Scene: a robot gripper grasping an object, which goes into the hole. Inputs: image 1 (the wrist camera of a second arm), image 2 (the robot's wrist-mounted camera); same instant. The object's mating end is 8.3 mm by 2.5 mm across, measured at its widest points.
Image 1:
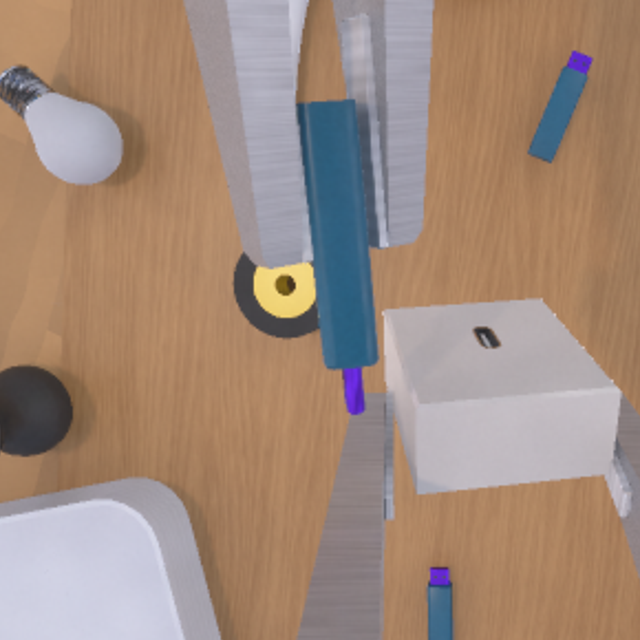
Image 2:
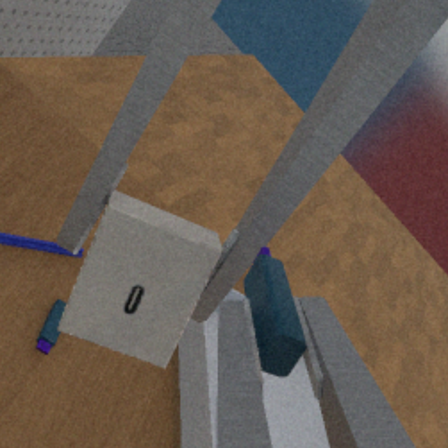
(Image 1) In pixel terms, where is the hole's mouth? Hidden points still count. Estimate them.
[486, 337]
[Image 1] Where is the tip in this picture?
[354, 404]
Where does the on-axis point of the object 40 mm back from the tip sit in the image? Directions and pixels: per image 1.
[325, 109]
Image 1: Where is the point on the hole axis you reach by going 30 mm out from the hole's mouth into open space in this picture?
[492, 168]
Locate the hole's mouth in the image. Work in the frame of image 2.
[133, 299]
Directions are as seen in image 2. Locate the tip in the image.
[259, 259]
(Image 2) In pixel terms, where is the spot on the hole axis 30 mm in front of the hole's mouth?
[127, 354]
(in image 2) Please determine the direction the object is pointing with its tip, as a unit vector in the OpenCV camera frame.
[-0.04, -0.50, 0.86]
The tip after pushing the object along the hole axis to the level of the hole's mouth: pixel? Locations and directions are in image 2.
[258, 255]
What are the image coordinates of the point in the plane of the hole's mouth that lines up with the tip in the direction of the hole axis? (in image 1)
[355, 421]
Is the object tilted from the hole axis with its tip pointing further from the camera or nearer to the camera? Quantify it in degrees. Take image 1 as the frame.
Nearer, 8°
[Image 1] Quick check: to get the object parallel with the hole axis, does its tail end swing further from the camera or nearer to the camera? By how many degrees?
Nearer, 8°
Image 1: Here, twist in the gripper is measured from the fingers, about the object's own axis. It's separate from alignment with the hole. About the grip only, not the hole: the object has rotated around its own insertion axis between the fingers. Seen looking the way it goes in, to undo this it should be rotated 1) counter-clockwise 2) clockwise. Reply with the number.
1
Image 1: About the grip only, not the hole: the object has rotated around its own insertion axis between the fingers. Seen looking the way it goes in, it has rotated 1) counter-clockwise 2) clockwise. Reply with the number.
2
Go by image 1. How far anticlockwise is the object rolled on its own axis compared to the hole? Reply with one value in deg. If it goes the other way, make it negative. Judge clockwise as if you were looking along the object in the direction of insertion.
0
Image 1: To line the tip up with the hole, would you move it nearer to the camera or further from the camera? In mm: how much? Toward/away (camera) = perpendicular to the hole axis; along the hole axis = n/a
Further, 29.0 mm
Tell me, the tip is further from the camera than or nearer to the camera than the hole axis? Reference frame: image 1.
Nearer
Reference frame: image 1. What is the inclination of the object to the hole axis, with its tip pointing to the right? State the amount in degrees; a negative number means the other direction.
4
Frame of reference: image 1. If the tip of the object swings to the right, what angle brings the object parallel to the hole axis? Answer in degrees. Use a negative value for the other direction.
-4
